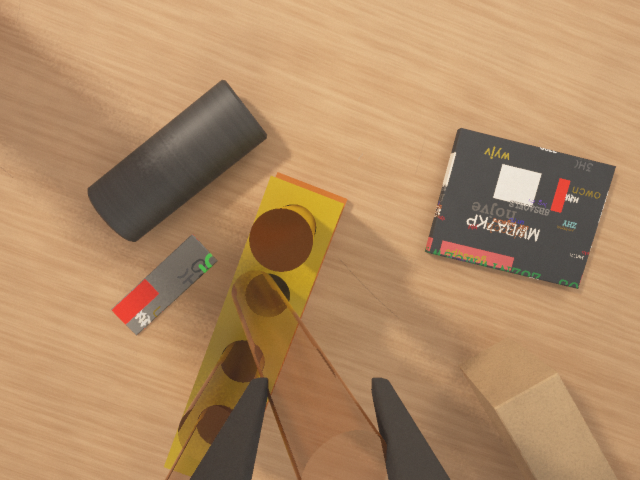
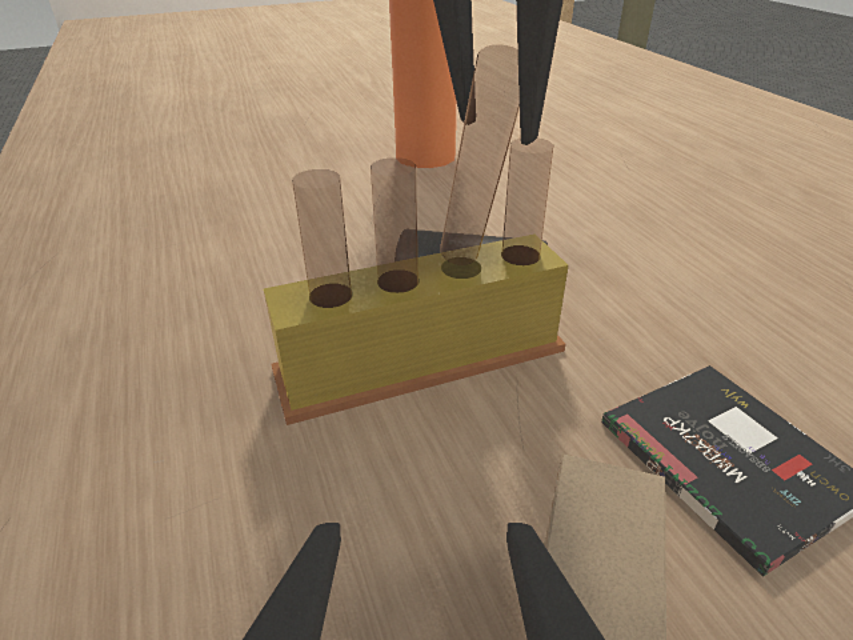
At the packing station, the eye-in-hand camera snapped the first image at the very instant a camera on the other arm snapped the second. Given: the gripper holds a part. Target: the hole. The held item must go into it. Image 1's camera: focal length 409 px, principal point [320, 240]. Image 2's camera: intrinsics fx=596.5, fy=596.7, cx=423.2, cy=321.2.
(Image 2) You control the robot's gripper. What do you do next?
Tilt the part's back end 8° to the left and 20° away from the viewer, pivoting on its tip. Shift the part 1.1 mm to the right and 5.3 mm toward the viewer. Then push it straight in.
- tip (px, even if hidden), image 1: [253, 290]
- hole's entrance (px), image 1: [267, 295]
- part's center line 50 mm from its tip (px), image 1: [287, 356]
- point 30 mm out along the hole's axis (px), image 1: [255, 317]
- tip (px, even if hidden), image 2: [459, 251]
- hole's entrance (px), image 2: [461, 267]
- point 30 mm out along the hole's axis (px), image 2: [463, 203]
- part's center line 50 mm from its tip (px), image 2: [480, 162]
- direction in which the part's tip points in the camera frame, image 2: [-0.10, 0.54, 0.84]
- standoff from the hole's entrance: 4.9 mm
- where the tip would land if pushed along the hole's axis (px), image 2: [458, 261]
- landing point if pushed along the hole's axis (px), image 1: [255, 287]
